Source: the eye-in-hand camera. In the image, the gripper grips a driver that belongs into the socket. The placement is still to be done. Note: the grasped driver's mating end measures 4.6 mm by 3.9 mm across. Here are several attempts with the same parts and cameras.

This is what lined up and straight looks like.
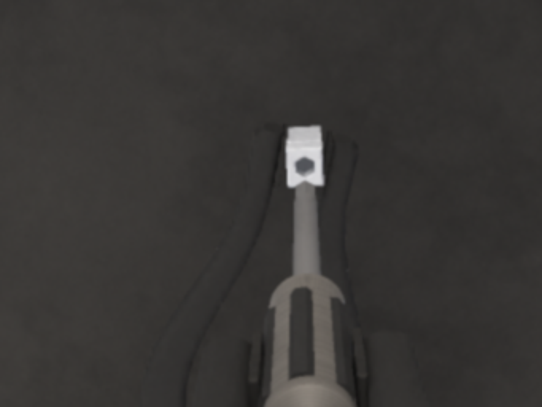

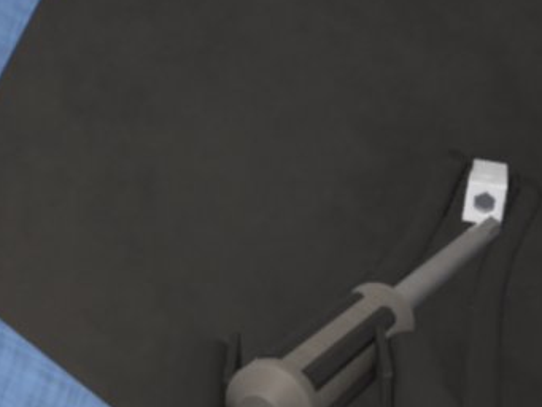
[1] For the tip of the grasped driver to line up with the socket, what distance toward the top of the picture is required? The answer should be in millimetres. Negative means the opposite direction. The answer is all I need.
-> 1.5
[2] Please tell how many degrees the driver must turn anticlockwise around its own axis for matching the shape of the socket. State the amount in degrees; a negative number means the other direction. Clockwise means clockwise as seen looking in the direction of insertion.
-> -10
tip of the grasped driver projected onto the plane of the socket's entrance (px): (491, 210)
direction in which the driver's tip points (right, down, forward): [0.42, -0.20, 0.89]

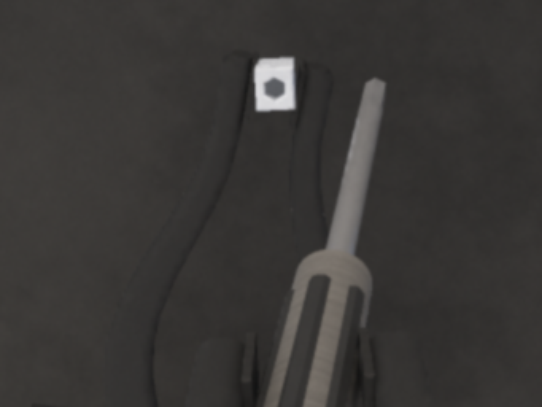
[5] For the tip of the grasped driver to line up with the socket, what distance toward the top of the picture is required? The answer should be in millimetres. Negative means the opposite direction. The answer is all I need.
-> -1.8
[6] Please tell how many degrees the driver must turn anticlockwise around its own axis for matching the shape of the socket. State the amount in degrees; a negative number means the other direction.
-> 0
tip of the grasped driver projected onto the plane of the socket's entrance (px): (371, 80)
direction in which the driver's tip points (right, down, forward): [0.16, -0.53, 0.83]

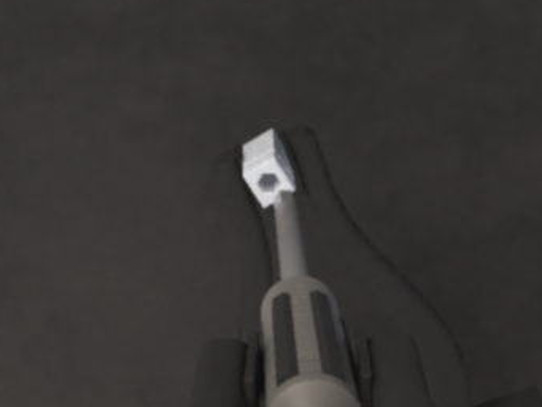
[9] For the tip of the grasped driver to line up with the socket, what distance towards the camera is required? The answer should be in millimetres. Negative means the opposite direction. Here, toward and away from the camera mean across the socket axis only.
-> 0.0
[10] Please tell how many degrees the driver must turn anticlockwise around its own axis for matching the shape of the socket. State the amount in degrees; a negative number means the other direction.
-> 5
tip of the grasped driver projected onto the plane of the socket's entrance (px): (282, 182)
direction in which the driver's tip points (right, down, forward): [-0.04, -0.27, 0.96]

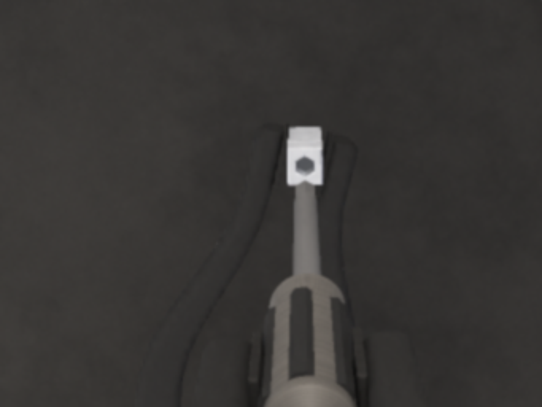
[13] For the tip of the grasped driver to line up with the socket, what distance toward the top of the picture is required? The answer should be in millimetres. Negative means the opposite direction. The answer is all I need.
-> -1.3
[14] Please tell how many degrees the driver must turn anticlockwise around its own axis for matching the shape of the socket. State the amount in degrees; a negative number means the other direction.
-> -1
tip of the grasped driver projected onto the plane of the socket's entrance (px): (304, 161)
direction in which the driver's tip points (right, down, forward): [0.01, -0.30, 0.96]

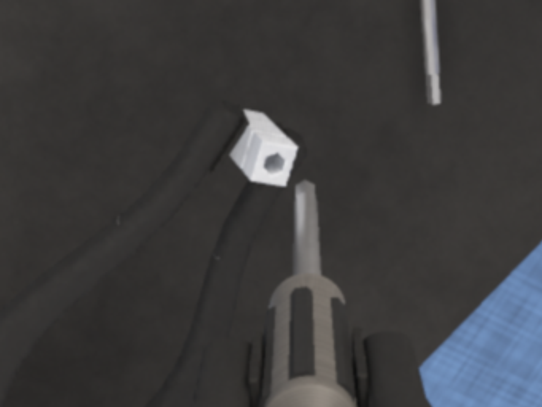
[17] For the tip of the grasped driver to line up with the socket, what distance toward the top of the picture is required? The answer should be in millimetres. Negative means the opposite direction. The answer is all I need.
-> 5.6
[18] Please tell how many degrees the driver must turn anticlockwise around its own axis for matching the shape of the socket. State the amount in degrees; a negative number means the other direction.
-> -19
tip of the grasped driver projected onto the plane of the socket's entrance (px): (301, 185)
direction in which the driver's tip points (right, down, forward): [0.01, -0.30, 0.96]

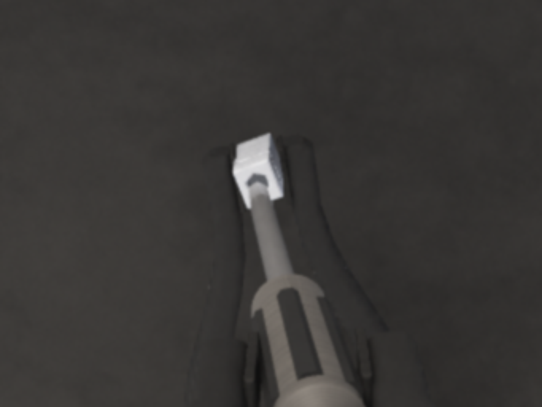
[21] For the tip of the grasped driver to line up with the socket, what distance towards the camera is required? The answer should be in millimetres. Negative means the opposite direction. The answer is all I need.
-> -0.1
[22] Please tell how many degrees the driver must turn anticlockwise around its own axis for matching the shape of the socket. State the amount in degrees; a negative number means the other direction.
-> 18
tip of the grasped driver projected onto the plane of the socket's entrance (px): (258, 184)
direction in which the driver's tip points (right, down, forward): [-0.10, -0.29, 0.95]

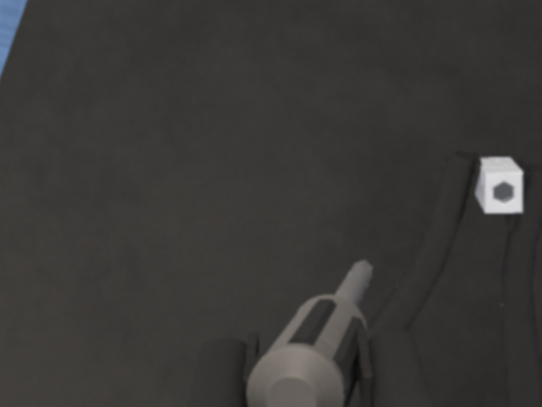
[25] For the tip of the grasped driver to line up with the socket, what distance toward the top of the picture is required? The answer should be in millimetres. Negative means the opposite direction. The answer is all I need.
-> 15.3
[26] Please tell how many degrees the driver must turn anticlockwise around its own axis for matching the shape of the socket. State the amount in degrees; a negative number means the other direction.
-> 12
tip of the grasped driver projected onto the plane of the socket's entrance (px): (363, 259)
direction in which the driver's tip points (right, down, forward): [0.14, -0.09, 0.99]
